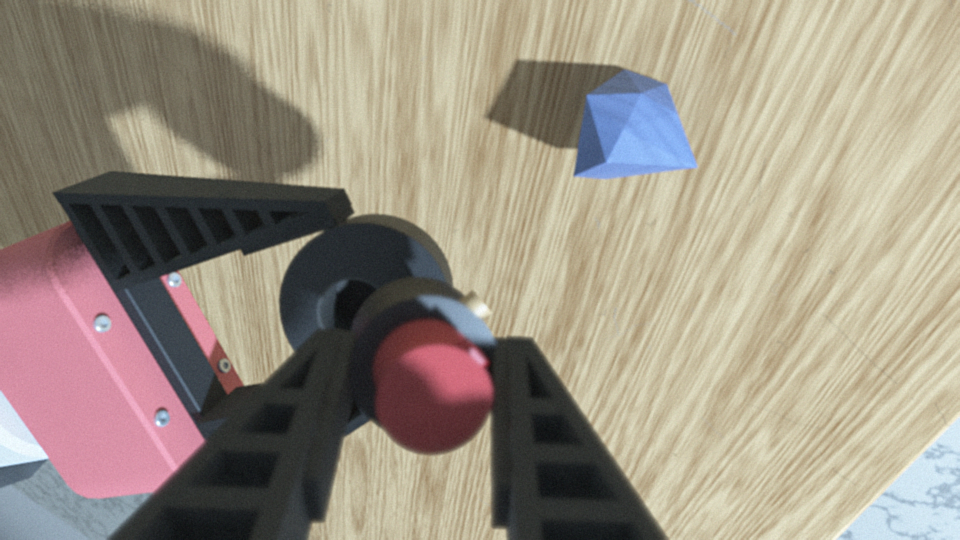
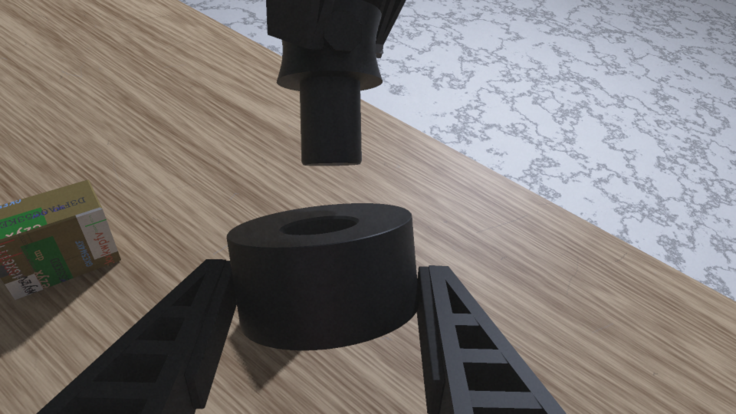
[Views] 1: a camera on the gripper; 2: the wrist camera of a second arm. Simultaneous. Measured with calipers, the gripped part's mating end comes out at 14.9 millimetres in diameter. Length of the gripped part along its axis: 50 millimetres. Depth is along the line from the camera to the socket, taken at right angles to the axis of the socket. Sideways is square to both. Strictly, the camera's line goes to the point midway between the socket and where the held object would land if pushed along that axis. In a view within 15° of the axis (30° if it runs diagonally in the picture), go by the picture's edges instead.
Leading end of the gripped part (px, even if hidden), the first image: (409, 314)
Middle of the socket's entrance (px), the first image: (353, 313)
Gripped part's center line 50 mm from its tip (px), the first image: (434, 400)
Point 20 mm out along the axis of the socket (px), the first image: (336, 336)
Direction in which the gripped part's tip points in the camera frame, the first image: [-0.18, -0.19, 0.96]
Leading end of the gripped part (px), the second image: (331, 164)
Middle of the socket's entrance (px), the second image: (319, 224)
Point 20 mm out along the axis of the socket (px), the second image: (309, 134)
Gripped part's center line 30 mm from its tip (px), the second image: (329, 42)
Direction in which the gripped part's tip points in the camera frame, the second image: [0.02, 1.00, 0.04]
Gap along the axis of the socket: 12 mm
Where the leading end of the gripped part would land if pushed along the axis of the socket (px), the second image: (336, 210)
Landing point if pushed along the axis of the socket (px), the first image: (413, 302)

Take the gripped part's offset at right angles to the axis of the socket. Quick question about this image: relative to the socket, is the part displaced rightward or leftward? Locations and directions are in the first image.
It's displaced rightward.

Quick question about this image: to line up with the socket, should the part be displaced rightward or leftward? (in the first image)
It should be displaced leftward.

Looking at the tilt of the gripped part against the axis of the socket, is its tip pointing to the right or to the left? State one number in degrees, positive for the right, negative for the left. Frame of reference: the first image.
-9.0

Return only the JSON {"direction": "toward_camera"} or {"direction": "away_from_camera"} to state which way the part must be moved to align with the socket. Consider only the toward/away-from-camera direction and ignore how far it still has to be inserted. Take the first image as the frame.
{"direction": "away_from_camera"}

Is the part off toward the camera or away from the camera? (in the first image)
toward the camera

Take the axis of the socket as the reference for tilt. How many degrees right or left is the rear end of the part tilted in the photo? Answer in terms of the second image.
5.2° right.

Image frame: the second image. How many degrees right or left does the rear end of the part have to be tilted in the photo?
5.2° left.
